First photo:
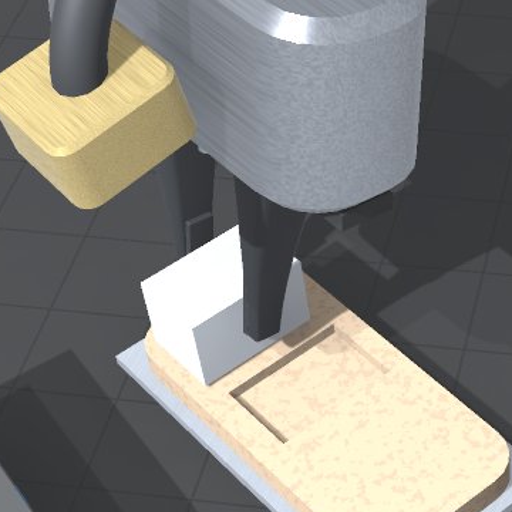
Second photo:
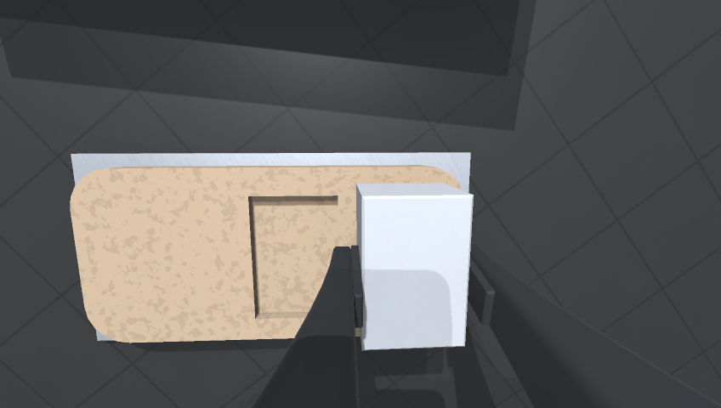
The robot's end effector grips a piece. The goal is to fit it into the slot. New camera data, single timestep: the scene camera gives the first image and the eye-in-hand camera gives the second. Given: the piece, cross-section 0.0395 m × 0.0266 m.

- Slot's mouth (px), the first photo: [309, 381]
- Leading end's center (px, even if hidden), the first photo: [233, 330]
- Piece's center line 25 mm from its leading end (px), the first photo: [220, 272]
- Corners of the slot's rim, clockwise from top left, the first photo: [228, 392], [333, 323], [389, 370], [283, 443]
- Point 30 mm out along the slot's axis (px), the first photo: [297, 312]
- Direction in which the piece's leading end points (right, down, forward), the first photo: [0.04, 0.73, 0.68]
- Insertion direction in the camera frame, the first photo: [0.03, 0.72, 0.69]
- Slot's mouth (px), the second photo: [295, 258]
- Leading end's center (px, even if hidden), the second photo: [398, 245]
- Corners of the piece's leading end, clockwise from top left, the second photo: [358, 185], [440, 184], [435, 300], [358, 302]
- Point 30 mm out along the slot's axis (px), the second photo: [277, 301]
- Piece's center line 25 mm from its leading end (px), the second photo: [415, 274]
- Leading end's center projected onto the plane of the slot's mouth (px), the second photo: [398, 244]
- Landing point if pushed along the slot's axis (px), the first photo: [233, 331]
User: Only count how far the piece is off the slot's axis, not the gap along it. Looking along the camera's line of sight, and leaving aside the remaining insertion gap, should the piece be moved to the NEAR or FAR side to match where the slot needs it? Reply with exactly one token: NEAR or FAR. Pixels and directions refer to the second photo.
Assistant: FAR
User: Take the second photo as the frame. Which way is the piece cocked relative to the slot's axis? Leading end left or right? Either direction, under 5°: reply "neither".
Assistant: neither
